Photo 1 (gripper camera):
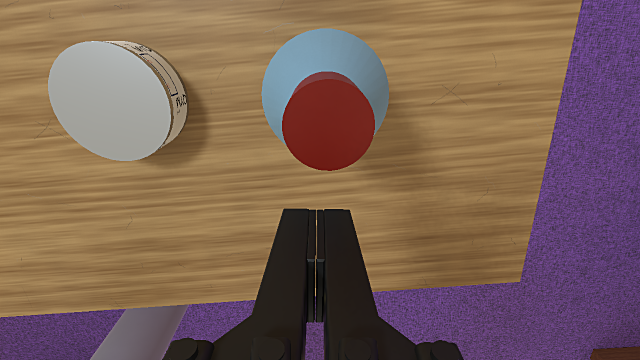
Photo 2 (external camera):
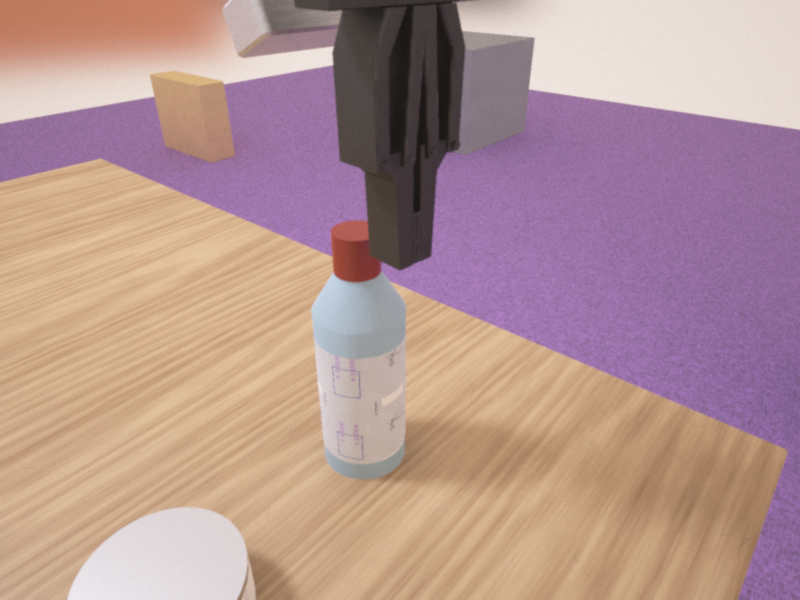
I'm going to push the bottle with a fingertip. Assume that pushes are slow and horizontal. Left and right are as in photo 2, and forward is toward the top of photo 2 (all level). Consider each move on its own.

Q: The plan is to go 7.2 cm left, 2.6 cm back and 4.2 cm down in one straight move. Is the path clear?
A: Yes

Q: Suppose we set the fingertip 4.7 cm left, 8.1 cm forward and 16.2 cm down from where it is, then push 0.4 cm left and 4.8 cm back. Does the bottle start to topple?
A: No

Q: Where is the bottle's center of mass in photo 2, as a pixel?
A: (361, 370)
